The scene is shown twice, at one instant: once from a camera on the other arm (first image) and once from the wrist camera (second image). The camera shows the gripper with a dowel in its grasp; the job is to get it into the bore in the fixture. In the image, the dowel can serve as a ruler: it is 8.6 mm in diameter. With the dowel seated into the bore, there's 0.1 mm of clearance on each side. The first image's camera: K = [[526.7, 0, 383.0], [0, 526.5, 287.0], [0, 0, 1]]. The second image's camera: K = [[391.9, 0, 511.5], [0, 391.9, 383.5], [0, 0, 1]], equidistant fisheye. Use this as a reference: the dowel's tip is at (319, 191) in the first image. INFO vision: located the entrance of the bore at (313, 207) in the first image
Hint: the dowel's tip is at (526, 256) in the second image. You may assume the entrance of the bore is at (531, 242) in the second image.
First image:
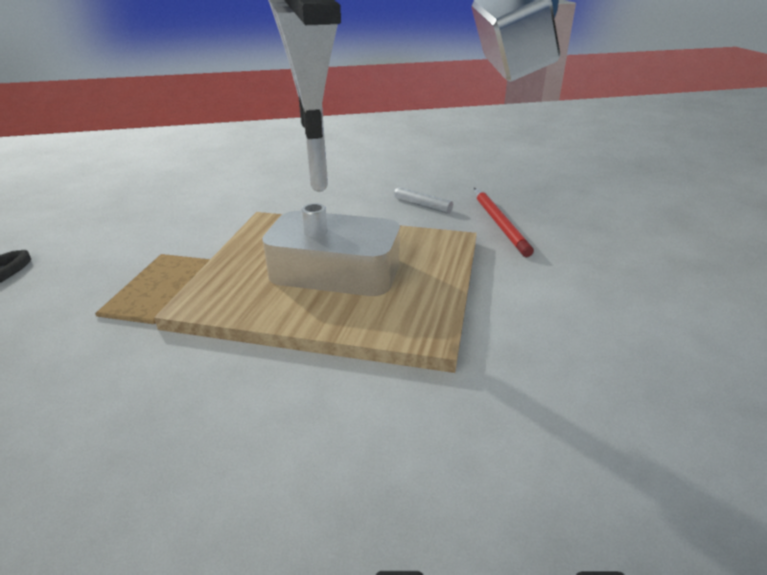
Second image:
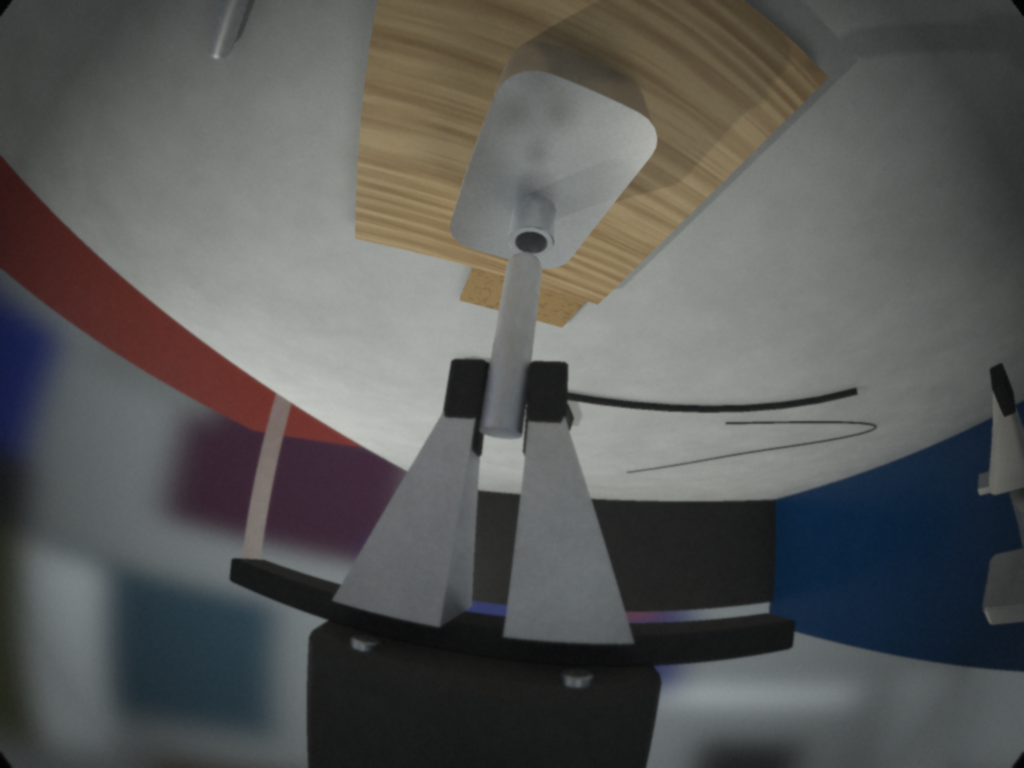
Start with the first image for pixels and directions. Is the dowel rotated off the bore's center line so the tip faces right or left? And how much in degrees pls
0 degrees
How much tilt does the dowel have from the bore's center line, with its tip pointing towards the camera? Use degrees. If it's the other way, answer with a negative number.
2
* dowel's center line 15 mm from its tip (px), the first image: (317, 161)
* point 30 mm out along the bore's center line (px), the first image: (308, 148)
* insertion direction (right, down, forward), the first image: [0.01, 0.83, 0.56]
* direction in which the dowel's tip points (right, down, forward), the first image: [0.02, 0.85, 0.53]
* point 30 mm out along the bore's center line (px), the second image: (521, 340)
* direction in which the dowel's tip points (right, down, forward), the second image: [0.13, -0.92, 0.37]
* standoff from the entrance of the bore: 8 mm
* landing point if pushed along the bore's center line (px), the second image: (528, 232)
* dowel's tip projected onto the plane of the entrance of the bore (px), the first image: (321, 206)
